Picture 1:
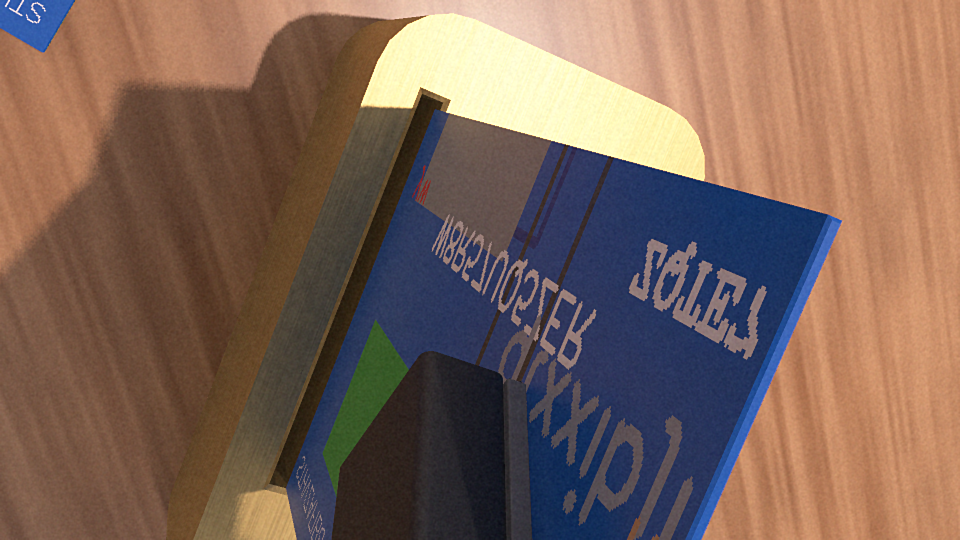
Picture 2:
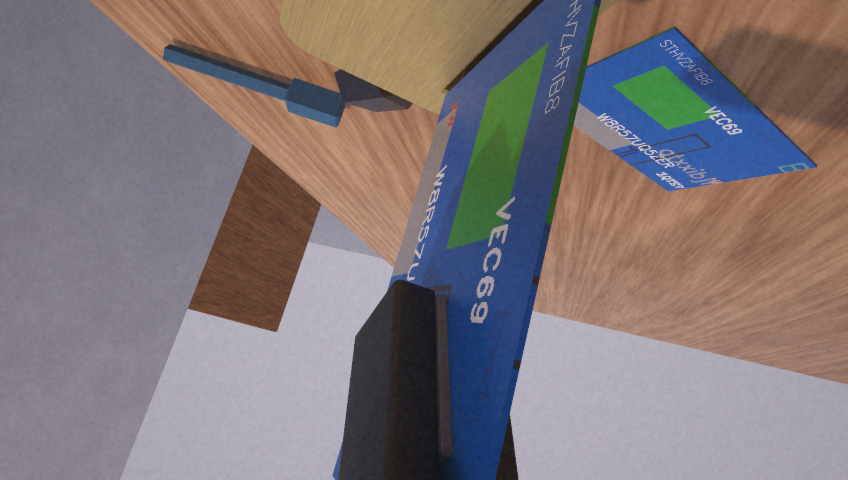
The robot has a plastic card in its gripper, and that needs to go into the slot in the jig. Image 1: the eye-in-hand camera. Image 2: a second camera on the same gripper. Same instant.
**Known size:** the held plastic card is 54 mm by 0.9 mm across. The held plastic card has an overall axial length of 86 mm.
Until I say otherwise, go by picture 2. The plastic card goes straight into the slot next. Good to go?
Yes. It's lined up and straight, so guide it straight in.
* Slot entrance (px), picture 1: (355, 297)
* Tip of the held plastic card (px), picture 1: (361, 303)
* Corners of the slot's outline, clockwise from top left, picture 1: (423, 93), (444, 102), (291, 491), (269, 485)
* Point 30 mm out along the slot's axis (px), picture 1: (399, 365)
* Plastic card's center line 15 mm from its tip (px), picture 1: (381, 333)
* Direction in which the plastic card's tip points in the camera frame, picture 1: [-0.27, -0.21, 0.94]
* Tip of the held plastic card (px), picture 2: (507, 37)
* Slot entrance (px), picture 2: (512, 34)
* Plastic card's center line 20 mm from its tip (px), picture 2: (481, 132)
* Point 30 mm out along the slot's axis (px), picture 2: (473, 178)
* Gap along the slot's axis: 1 mm
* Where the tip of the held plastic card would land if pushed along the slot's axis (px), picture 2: (509, 31)
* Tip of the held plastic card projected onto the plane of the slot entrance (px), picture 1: (360, 300)
